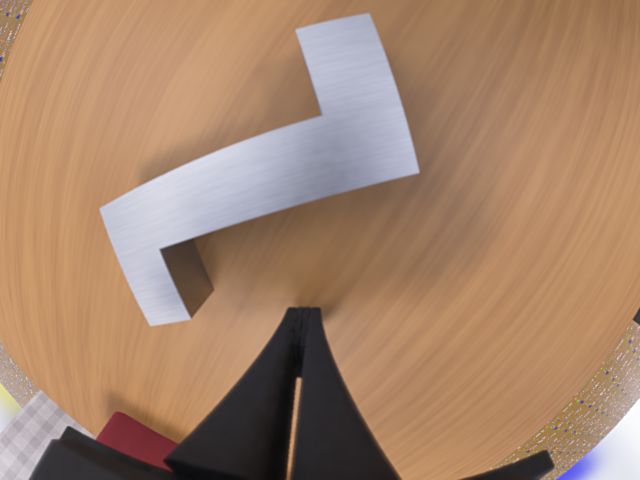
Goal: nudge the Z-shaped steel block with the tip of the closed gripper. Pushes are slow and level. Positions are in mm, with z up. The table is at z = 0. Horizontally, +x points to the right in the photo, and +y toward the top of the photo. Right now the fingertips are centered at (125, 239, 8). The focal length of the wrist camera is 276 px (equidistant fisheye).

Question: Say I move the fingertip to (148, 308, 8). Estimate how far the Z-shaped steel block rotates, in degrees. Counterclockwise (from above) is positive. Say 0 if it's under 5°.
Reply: 19

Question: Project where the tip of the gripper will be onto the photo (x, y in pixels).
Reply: (374, 127)
